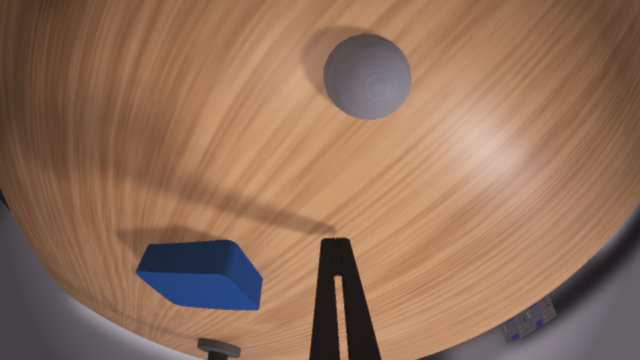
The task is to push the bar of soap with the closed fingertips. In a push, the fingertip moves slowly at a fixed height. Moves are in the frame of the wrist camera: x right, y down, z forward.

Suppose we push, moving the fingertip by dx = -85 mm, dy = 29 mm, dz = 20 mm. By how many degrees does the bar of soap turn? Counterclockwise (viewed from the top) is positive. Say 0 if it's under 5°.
0

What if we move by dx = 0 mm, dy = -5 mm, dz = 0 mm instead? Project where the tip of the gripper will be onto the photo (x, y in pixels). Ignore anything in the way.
(334, 232)

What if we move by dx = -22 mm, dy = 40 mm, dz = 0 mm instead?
(298, 300)

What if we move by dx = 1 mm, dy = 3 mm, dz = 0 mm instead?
(335, 246)

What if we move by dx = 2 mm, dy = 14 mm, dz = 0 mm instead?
(337, 263)
